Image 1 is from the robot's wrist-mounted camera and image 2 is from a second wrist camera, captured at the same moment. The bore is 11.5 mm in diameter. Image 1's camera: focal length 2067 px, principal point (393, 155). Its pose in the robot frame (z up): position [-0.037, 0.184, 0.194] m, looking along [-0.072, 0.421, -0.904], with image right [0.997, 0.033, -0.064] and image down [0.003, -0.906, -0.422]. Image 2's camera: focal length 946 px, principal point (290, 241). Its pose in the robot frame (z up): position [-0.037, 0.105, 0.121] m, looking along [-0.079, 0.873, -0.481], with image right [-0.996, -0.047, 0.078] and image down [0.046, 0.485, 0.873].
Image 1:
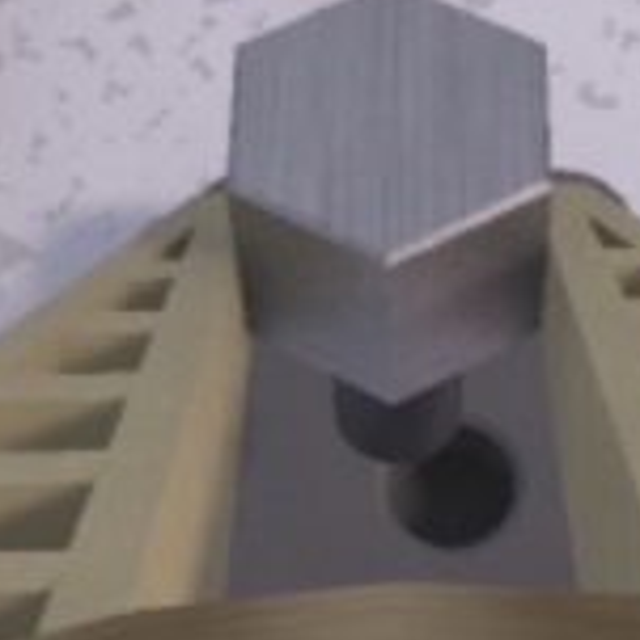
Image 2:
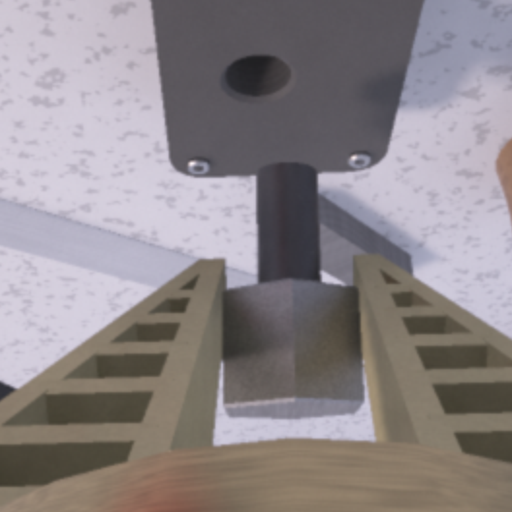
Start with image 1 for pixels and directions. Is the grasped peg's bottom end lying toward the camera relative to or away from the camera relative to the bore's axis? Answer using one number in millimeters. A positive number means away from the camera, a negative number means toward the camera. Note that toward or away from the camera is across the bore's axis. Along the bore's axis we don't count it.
1.3
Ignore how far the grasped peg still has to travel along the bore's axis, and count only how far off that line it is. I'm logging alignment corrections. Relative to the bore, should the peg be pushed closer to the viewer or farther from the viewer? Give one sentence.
It should be pushed closer to the viewer.
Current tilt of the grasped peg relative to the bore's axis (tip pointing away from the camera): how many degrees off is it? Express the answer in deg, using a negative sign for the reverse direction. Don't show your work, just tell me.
-11
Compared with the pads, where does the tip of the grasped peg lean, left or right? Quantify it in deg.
0 degrees
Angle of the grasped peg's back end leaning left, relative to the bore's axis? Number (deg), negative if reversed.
-5
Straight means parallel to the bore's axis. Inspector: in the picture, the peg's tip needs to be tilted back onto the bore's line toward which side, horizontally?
Right
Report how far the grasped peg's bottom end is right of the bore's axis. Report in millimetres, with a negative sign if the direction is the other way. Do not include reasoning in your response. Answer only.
-3.3
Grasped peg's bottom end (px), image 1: (397, 407)
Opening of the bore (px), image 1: (450, 482)
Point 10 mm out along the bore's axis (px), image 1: (445, 449)
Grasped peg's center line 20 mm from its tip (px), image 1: (393, 269)
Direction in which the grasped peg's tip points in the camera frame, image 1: [0.01, 0.60, 0.80]
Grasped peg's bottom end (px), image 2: (286, 173)
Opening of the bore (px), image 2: (258, 79)
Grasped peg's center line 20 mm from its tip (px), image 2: (289, 292)
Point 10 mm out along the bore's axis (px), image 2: (262, 127)
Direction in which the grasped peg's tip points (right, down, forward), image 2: [-0.03, -0.96, 0.29]
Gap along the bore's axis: 19.1 mm
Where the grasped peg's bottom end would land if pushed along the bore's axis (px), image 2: (278, 81)
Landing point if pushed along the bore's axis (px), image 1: (410, 474)
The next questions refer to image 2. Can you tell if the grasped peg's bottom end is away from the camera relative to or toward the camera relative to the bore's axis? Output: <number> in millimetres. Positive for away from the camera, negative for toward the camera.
0.9
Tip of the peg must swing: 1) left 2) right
1
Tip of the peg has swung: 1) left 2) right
2
